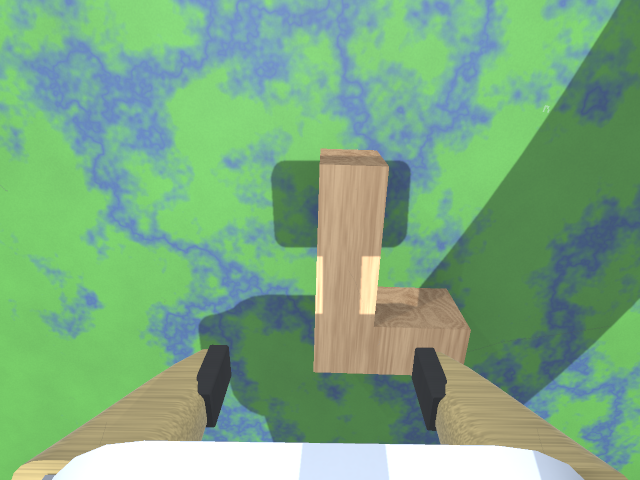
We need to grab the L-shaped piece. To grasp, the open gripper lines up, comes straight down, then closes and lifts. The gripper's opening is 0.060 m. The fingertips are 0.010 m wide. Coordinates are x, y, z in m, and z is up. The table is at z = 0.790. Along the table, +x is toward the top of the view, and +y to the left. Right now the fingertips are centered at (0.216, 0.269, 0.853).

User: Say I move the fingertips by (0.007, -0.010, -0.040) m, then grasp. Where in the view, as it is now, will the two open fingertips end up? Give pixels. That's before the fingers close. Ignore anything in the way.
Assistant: (274, 283) and (419, 284)

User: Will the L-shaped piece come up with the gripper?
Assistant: Yes

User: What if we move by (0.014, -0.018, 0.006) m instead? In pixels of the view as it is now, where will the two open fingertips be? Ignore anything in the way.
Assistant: (282, 337) and (482, 339)

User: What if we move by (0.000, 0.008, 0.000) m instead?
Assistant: (205, 360) and (387, 362)

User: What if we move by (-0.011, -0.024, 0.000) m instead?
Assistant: (302, 386) and (480, 388)

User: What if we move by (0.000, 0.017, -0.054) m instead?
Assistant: (218, 283) and (350, 284)

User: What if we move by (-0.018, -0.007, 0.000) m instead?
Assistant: (255, 402) and (429, 404)

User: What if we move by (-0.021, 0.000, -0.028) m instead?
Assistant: (249, 358) and (394, 360)

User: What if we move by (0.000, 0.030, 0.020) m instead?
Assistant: (110, 405) and (322, 408)

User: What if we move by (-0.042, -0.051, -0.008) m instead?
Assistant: (375, 436) and (530, 438)
